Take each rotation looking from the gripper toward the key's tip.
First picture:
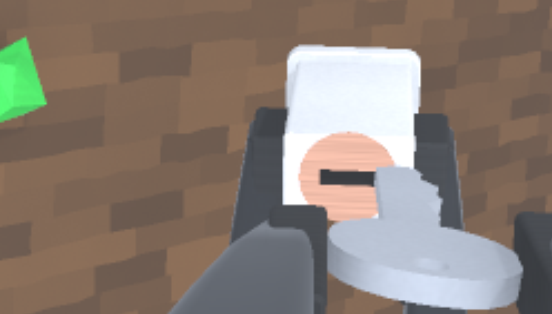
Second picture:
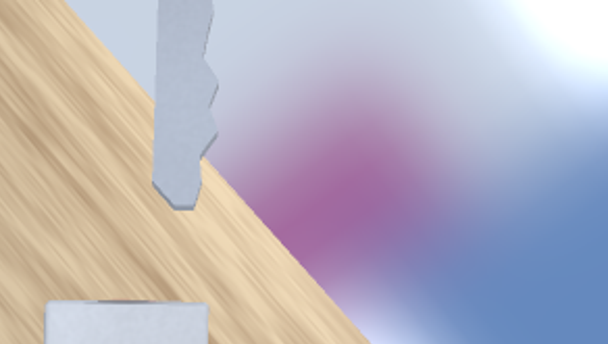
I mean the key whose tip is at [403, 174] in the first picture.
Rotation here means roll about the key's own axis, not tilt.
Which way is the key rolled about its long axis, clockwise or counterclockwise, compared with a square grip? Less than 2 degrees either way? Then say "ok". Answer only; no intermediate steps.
Clockwise
